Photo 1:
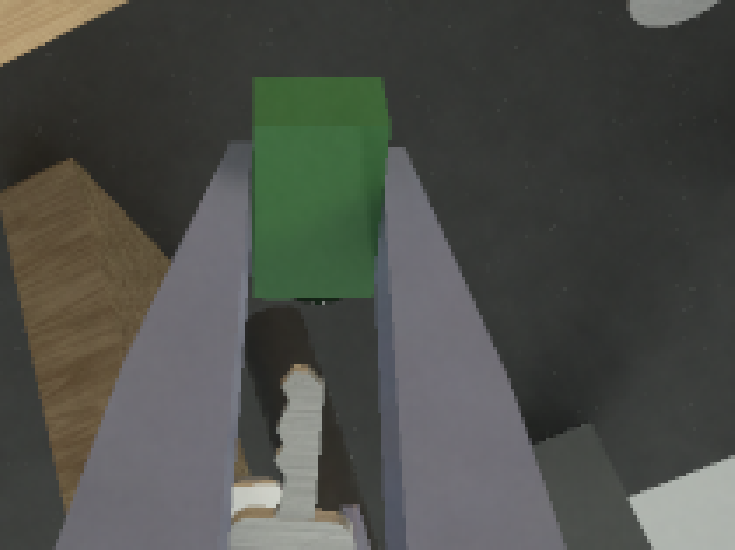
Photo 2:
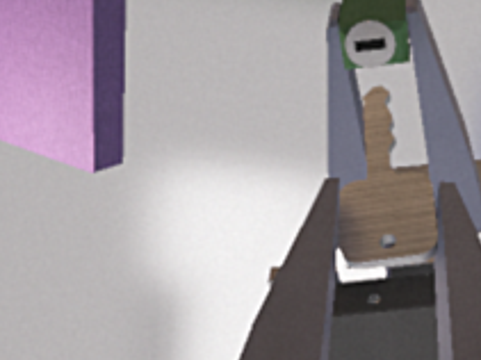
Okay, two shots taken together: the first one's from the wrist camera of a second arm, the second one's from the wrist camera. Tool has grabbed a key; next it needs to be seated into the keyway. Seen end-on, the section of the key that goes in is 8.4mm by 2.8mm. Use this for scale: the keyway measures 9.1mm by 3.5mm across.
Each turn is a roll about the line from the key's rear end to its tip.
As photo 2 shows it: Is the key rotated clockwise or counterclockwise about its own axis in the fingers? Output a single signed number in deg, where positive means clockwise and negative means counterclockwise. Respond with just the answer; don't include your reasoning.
-12
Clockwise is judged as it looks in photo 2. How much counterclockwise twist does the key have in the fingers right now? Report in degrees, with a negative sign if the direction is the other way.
12
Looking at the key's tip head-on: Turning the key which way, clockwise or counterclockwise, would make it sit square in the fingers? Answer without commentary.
Counterclockwise
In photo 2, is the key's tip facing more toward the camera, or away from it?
Away
